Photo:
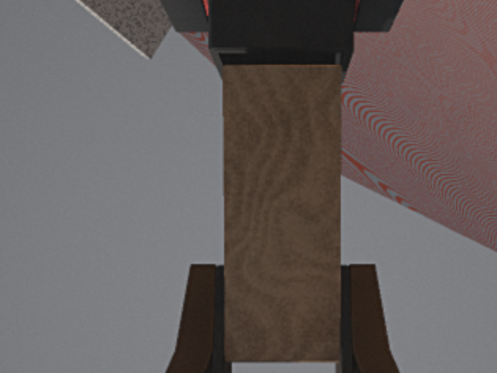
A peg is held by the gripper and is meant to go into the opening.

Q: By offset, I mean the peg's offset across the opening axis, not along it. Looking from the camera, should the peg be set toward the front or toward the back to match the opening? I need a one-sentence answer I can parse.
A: It should be set toward the back.
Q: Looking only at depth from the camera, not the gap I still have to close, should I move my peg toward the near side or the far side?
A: Toward the far side.
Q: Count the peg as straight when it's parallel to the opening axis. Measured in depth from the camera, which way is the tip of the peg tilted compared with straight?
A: Away from the camera
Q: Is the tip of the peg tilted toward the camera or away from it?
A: away
